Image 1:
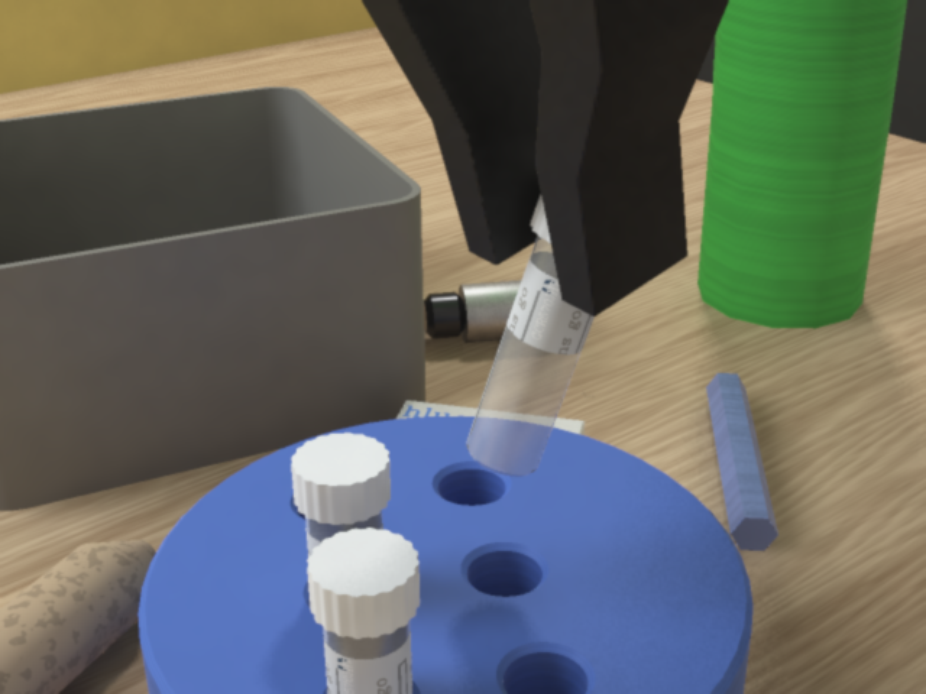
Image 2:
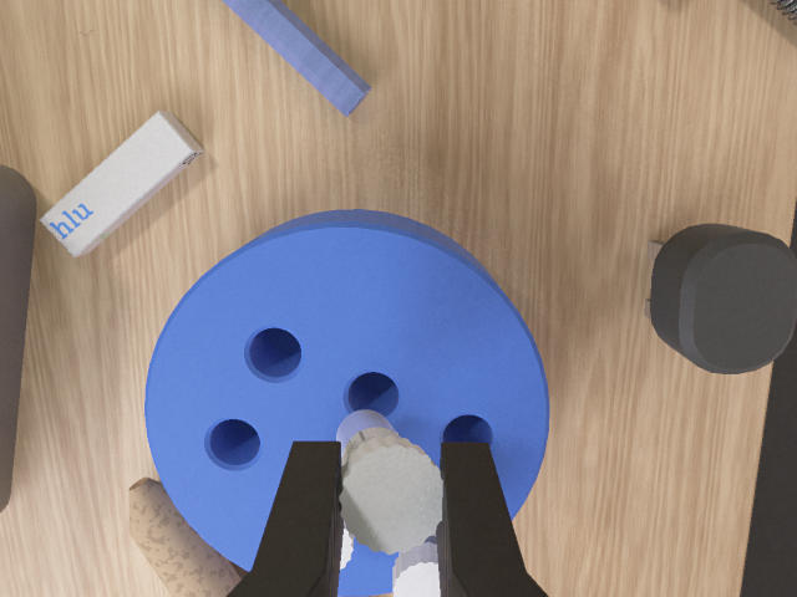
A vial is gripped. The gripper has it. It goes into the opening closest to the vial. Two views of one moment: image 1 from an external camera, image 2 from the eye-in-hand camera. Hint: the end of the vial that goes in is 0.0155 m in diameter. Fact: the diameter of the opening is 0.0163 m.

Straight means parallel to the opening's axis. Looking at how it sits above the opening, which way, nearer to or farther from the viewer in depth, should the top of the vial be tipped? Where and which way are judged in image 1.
Toward the viewer
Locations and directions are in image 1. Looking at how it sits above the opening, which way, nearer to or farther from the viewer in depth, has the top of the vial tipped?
Away from the viewer
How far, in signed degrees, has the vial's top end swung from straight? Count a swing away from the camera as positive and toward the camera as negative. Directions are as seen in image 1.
+4°
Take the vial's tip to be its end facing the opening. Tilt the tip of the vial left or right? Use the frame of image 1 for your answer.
Right
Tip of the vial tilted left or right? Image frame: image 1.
Left
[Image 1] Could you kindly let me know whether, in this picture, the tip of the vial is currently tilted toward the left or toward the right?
The tip is tilted toward the left.
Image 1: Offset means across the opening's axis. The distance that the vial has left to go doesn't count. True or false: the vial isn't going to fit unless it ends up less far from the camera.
True
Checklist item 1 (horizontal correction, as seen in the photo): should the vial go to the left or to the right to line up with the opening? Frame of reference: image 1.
Right
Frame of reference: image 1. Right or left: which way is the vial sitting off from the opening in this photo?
left
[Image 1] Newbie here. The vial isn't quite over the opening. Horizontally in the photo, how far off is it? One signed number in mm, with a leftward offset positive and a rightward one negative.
+1.0 mm
